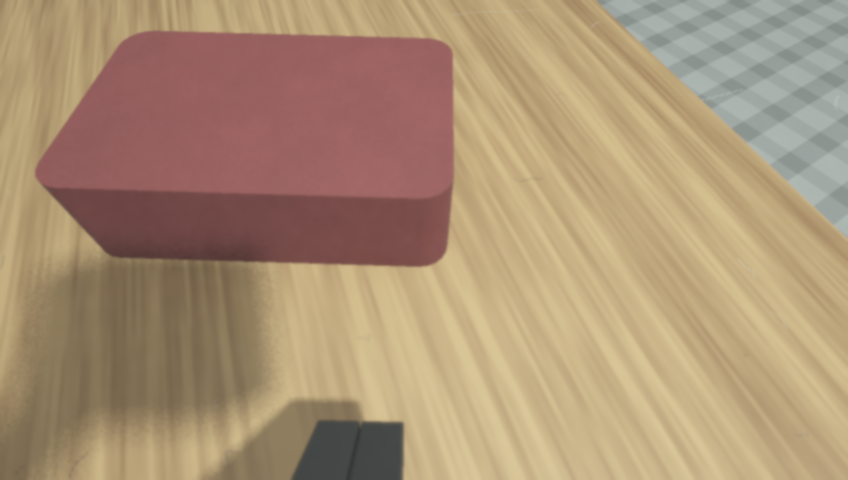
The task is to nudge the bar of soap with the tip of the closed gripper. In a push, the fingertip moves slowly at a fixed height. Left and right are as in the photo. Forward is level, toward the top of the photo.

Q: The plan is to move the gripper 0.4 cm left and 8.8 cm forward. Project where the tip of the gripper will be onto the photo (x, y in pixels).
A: (370, 123)

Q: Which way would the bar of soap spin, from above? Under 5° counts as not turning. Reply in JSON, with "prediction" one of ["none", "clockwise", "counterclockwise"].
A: {"prediction": "counterclockwise"}
